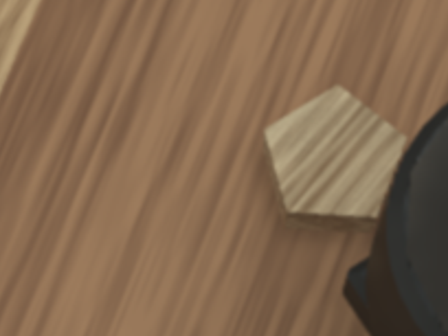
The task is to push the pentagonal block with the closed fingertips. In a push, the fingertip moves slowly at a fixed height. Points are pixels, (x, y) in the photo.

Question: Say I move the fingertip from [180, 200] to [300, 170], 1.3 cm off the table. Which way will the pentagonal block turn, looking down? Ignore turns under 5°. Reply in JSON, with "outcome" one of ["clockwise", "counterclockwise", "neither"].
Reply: {"outcome": "neither"}
